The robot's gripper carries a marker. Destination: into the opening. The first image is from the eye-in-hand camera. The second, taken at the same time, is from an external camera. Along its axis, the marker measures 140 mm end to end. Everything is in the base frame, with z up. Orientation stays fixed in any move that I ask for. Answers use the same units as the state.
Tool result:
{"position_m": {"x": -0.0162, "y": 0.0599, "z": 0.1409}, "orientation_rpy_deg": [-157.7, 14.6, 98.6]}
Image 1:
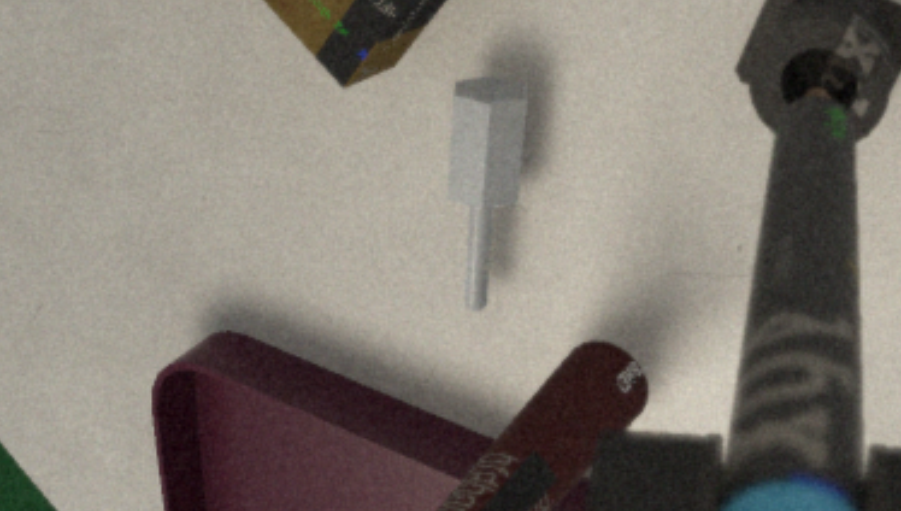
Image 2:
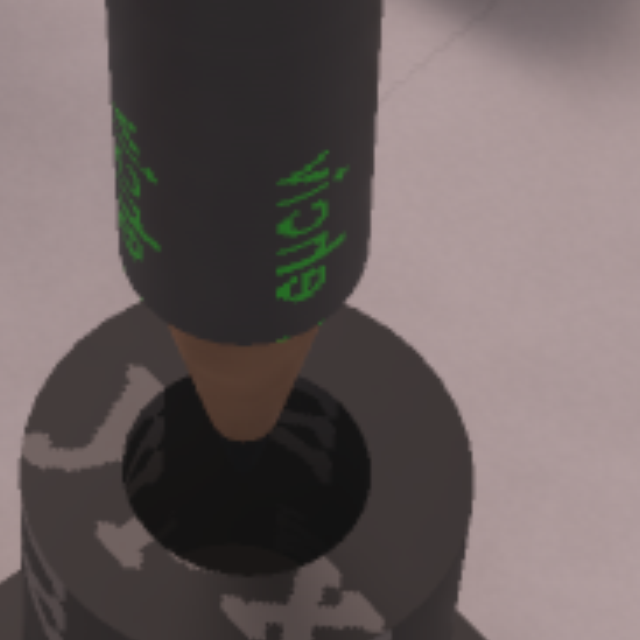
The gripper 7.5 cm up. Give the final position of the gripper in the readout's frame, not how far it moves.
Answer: {"x": -0.0162, "y": 0.0599, "z": 0.2159}
